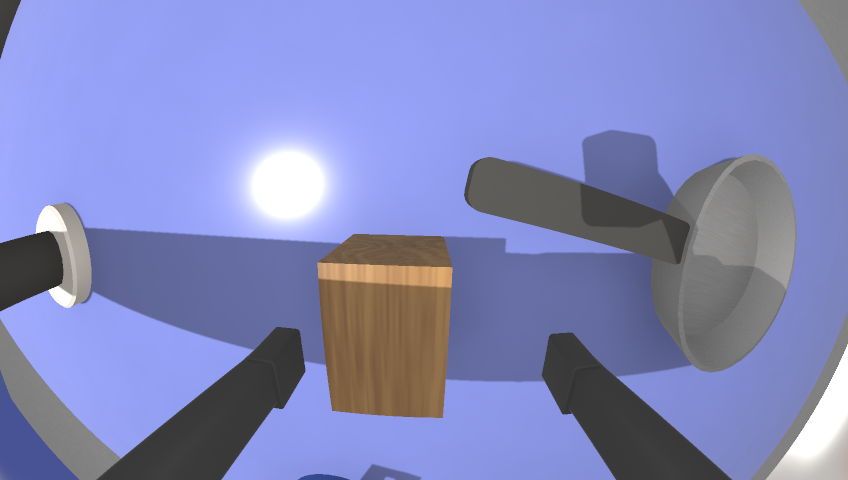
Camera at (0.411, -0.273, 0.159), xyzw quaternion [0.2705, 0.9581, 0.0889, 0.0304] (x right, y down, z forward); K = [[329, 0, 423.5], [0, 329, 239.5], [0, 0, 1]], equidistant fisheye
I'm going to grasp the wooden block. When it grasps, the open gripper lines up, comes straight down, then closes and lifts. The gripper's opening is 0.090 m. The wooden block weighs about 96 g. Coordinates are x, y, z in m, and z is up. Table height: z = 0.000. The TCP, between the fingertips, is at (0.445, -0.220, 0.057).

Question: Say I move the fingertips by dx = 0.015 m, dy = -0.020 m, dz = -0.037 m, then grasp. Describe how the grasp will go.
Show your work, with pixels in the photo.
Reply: Open fingertips: (283, 293) and (473, 299)
Their height above the table: 0.020 m
Way in: clear.
The fingers overlap it by 0.036 m from their tips.
Width at the pads: 0.044 m
Once gripped, the pads press on it head-on.
Weight: about 96 g
Center of mass: (392, 317), 0.006 m horizontally from the middle of where it's gripped
The pads can hold that.
Answer: It's held firmly, and lifts cleanly.
